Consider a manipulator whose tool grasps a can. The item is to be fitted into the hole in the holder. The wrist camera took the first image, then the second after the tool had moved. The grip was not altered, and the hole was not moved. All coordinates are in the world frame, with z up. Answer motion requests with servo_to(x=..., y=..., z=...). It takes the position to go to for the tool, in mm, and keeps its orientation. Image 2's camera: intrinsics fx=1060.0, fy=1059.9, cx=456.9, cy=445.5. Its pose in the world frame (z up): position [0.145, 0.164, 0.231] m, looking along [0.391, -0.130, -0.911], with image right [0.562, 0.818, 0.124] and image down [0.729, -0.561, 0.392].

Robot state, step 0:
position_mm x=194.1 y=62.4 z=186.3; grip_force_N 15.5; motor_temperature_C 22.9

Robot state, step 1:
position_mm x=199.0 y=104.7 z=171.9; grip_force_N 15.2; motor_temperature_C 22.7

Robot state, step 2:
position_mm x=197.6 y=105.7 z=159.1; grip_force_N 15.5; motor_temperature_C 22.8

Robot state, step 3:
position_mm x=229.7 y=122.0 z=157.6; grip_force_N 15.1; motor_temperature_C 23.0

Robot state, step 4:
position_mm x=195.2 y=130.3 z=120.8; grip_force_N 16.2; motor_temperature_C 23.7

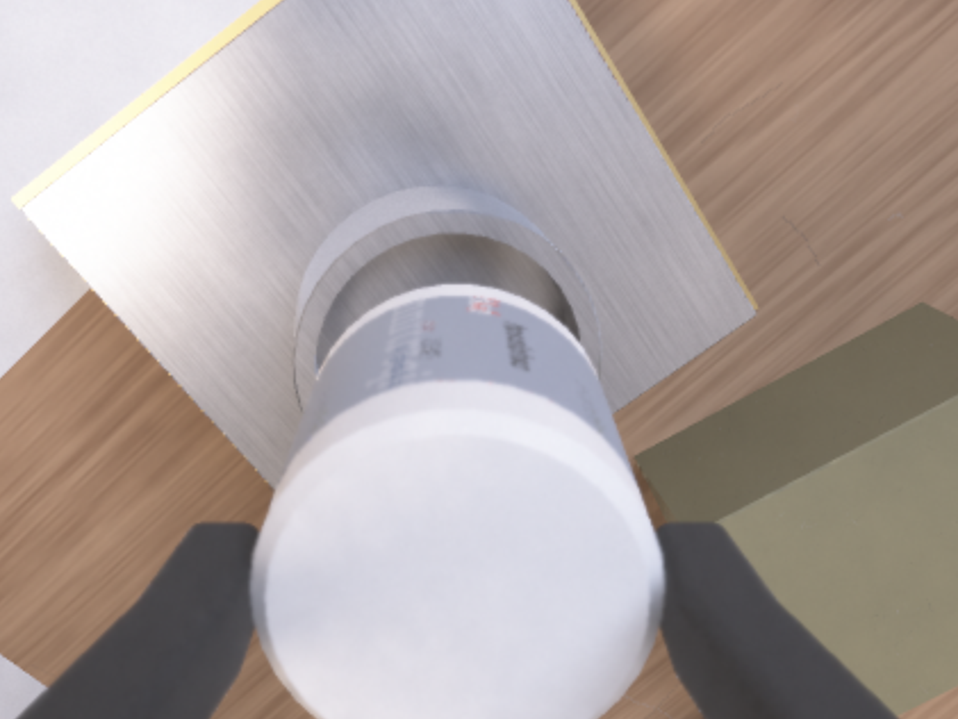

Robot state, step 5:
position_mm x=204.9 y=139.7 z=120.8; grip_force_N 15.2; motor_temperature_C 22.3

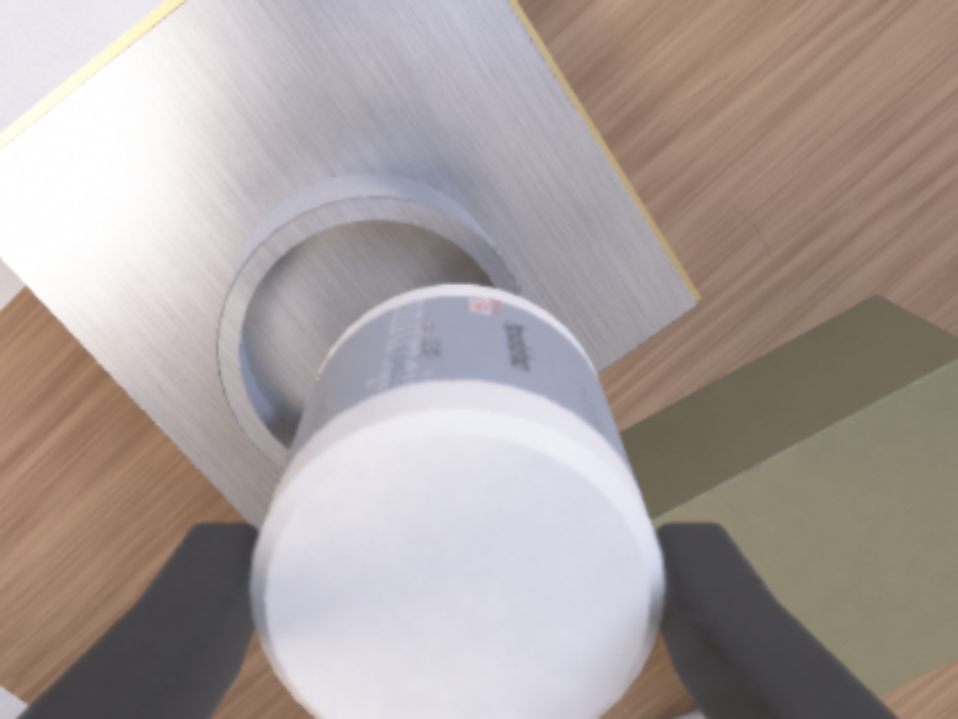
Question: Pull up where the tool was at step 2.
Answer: x=197.6 y=105.7 z=159.1
